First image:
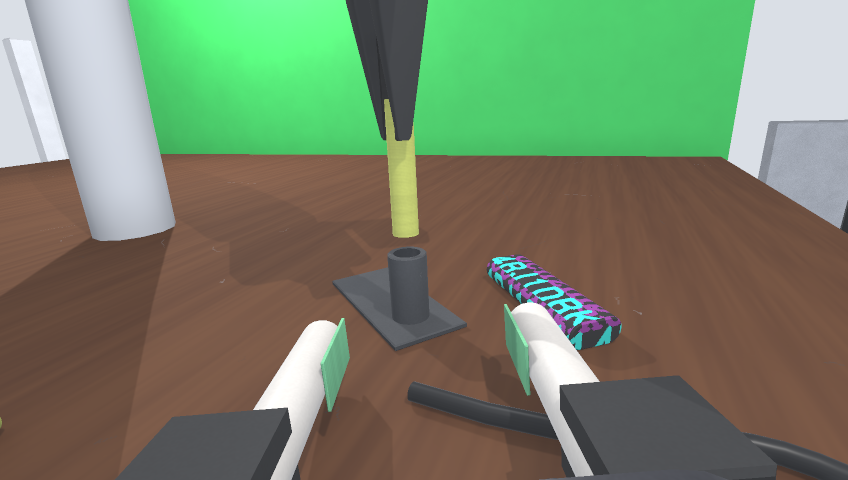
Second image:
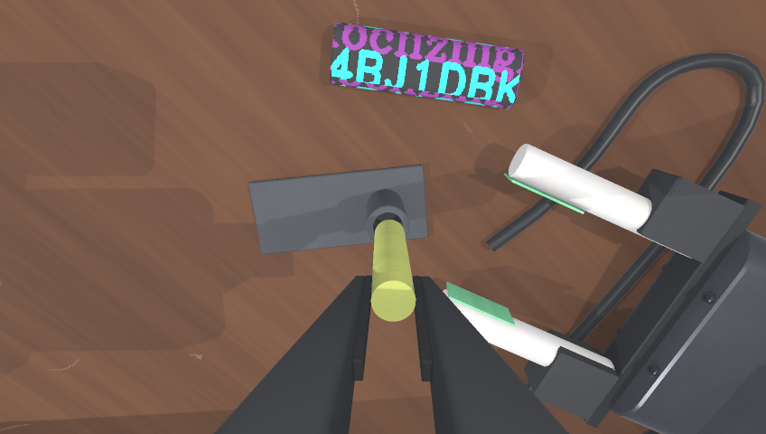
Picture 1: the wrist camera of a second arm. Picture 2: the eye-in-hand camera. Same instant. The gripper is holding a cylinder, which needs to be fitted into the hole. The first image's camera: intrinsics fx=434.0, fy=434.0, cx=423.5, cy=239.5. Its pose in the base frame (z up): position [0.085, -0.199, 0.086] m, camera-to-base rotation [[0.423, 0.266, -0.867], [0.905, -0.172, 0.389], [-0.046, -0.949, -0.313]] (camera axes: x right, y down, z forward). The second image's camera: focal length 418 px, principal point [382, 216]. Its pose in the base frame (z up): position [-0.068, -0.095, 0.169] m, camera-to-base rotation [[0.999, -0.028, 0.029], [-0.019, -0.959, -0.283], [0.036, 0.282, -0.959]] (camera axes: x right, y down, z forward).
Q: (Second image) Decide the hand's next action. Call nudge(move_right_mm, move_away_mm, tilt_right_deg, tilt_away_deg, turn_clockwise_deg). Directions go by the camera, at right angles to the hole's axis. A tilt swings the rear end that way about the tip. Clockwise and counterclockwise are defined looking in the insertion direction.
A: nudge(-0.1, 0.0, 2, 1, 0)
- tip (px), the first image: [405, 233]
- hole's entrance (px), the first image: [406, 252]
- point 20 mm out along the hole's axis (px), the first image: [403, 202]
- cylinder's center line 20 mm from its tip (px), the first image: [402, 181]
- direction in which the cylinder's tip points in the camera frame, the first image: [0.04, 0.96, 0.28]
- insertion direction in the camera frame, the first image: [0.05, 0.95, 0.31]
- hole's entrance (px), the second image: [388, 226]
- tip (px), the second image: [389, 233]
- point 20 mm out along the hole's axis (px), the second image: [391, 246]
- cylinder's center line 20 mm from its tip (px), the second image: [390, 255]
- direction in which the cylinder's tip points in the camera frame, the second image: [0.00, -0.27, 0.96]
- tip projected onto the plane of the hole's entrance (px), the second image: [388, 226]
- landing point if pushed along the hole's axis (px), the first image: [407, 252]

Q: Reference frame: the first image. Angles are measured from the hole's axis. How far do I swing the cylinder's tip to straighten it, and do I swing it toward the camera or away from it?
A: 2°, away from the camera

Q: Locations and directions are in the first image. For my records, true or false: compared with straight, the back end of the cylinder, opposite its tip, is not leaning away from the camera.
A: False
